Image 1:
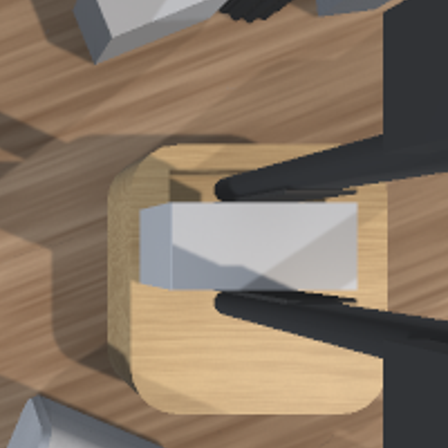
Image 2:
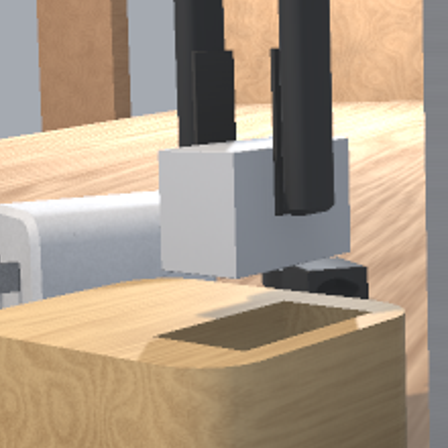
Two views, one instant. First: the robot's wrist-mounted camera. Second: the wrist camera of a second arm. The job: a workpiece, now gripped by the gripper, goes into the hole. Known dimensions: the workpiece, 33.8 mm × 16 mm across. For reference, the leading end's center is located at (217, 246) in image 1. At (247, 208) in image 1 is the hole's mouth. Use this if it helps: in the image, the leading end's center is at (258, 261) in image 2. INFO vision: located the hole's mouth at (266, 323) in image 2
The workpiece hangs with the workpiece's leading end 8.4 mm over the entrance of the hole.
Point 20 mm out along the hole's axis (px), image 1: (294, 202)
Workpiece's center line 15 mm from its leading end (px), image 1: (249, 246)
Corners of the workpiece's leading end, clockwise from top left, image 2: (161, 270), (277, 245), (350, 252), (236, 279)
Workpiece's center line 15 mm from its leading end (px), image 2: (256, 176)
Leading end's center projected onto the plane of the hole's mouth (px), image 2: (259, 308)
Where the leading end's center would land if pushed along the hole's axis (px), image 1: (203, 246)

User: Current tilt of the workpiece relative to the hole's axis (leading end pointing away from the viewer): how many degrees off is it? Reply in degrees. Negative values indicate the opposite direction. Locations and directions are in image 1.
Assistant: 0.1

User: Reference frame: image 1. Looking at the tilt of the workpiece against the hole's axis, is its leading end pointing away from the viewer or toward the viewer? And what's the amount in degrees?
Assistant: 0.1° away

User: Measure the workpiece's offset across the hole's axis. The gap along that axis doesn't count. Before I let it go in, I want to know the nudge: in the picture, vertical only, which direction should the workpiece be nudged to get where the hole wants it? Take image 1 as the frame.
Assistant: Up

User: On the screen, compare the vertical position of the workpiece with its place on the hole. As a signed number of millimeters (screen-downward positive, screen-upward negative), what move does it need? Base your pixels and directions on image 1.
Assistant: -8 mm

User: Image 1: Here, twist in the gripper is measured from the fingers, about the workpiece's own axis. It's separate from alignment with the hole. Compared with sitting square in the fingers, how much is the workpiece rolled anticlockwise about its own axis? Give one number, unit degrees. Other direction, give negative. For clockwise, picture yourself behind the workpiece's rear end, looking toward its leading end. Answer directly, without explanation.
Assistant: 0.0

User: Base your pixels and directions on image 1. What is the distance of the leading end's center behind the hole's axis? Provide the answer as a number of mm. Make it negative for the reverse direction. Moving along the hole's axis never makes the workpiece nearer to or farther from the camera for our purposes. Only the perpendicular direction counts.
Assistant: -11

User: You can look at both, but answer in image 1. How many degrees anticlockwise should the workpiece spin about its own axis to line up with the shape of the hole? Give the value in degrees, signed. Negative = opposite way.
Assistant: 0.0

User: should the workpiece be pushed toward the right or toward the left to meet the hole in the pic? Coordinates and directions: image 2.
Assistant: toward the right

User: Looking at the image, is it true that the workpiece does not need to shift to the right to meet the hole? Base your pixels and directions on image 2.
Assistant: No

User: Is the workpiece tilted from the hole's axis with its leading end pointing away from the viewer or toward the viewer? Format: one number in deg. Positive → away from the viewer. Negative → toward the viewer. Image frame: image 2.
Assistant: 0.0
